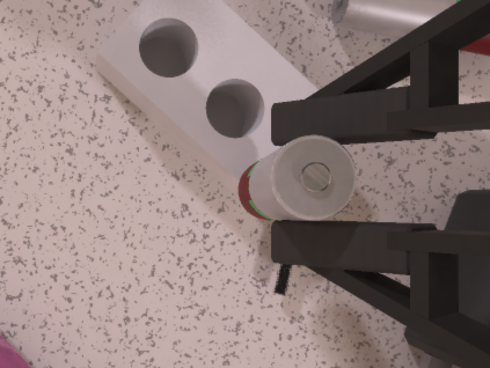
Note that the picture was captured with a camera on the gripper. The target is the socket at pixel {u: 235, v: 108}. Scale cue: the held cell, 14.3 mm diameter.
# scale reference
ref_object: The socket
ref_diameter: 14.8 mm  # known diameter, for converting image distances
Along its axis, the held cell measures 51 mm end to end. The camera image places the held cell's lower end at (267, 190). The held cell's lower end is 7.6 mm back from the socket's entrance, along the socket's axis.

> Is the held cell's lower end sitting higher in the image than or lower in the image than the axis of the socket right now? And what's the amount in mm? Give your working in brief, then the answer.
Tip at (267, 190), socket at (235, 108)
Gap along the axis ≈ 7.6 mm
Pushed straight in, it lands at (259, 190)
Its miss has a component of 81.9 px toward the bottom of the picture
Scale that way ≈ 4.01 px/mm
Offset = 81.9 / 4.01 = 20.4 mm
Answer: lower, 20.4 mm
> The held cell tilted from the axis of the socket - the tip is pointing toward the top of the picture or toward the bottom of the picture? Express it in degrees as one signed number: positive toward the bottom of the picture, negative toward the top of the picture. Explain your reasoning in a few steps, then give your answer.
Tip at (267, 190)
50 mm back along its center line: (314, 177)
If it were straight, that would be at (348, 187)
The difference has a component of 9.7 px toward the top of the picture
At about 6.03 px/mm, that's 9.7 / 6.03 = 1.6 mm
Its tail end leans asin(1.6 / 50) = 2° that way, so its tip points toward the bottom of the picture
Answer: 2
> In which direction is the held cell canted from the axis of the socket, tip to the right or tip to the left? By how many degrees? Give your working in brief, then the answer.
Tip at (267, 190)
50 mm back along its center line: (314, 177)
If it were straight, that would be at (348, 187)
The difference has a component of 33.6 px to the left
At about 5.91 px/mm, that's 33.6 / 5.91 = 5.7 mm
Its tail end leans asin(5.7 / 50) = 7° that way, so its tip points to the right
Answer: right, 7°
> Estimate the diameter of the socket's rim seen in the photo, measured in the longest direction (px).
59 px
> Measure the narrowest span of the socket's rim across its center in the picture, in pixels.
58 px
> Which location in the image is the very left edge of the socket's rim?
(205, 108)
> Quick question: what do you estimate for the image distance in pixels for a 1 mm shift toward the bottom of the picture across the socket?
4.0
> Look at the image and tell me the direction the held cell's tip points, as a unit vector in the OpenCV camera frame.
[0.05, 0.03, 1.00]
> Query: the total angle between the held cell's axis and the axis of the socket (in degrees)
7°
